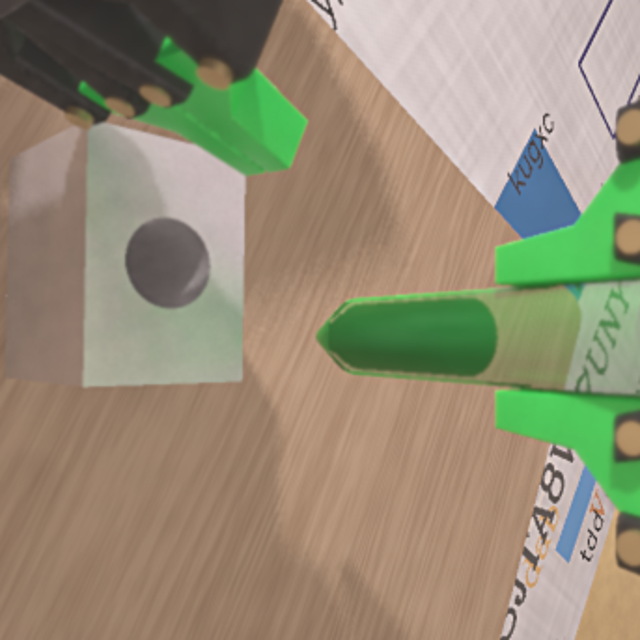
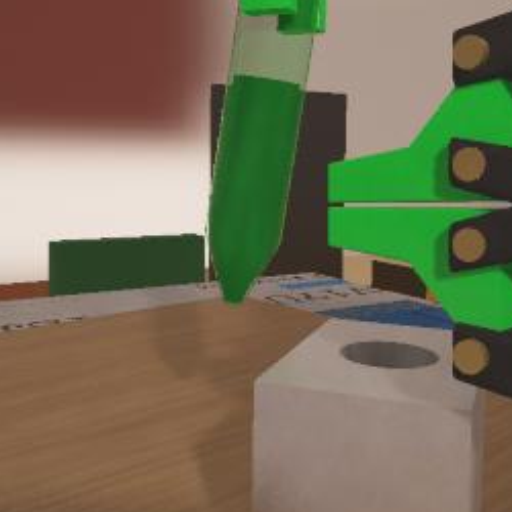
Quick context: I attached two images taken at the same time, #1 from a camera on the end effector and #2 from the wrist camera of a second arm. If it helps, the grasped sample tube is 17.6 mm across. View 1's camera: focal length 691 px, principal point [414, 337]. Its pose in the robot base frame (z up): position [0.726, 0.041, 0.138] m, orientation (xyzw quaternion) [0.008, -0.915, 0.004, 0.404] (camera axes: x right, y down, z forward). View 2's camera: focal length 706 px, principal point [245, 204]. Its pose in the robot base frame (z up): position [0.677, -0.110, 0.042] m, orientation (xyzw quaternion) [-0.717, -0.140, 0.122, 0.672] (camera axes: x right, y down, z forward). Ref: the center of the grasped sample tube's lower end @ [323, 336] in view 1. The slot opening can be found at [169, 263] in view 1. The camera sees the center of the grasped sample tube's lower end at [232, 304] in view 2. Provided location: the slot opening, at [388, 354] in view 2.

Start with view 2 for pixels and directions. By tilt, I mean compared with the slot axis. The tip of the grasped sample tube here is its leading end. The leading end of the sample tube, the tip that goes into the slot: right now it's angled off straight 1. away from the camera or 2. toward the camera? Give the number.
1
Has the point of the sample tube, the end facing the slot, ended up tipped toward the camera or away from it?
Away from it
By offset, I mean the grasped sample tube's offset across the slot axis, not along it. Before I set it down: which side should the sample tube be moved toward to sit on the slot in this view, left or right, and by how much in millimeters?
Right, 32.9 millimeters
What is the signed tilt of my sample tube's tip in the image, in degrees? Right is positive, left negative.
-8°
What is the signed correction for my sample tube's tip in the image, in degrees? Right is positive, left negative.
8°
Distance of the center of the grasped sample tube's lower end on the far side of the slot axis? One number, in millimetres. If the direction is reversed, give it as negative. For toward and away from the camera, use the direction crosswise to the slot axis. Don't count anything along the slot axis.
24.8
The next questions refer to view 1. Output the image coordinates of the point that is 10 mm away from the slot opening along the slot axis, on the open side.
[195, 259]
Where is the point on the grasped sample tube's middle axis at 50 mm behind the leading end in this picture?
[463, 337]
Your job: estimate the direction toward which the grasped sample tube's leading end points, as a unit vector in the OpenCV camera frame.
[-0.63, 0.00, 0.77]
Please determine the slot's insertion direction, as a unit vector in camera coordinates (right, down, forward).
[-0.74, 0.00, 0.67]
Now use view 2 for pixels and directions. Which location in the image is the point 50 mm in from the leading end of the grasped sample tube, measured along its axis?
[265, 87]
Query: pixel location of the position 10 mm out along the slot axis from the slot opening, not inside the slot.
[389, 302]
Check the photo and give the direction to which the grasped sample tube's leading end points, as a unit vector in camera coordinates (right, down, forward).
[-0.15, 0.98, 0.11]
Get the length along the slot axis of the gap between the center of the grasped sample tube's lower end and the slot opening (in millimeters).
3.5 mm
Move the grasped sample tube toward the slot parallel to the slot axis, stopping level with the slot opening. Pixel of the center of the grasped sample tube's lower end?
[232, 319]
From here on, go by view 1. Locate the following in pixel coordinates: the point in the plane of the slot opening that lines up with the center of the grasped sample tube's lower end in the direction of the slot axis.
[314, 336]
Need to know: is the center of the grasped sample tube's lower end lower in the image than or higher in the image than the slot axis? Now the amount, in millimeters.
lower, 18.4 mm
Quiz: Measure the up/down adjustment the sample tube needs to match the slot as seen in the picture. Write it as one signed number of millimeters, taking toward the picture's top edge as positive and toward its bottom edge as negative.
+18.4 mm
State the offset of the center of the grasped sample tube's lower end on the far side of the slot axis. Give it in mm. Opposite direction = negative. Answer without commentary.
36.9
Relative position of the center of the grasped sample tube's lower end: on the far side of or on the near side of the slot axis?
far side
